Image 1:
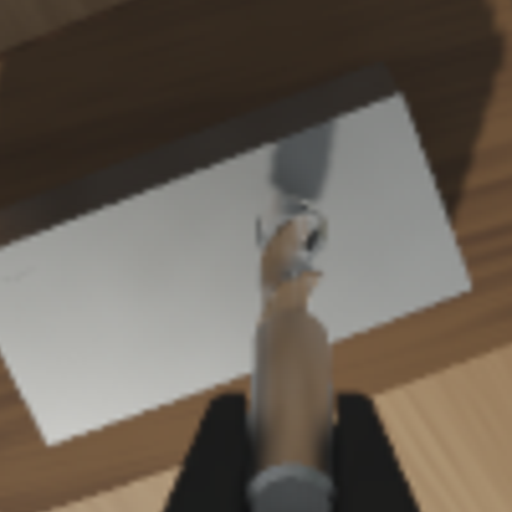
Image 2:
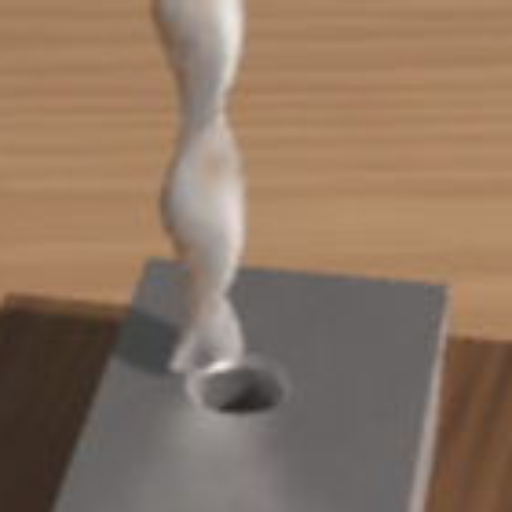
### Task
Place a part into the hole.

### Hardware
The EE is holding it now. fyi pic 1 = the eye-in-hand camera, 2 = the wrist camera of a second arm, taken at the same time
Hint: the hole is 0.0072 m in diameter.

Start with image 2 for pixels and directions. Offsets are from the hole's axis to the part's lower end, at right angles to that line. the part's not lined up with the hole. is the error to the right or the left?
to the left
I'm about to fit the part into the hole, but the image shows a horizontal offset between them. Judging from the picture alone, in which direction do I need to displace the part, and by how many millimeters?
Right, 3 mm.
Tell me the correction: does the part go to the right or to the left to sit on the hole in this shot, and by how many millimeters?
To the right, 3 millimeters
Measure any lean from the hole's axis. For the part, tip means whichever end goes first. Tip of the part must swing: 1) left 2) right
1
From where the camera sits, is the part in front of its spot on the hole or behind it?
behind
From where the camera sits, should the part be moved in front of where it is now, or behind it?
in front
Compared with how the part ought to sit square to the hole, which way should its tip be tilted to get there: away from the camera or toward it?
Toward it
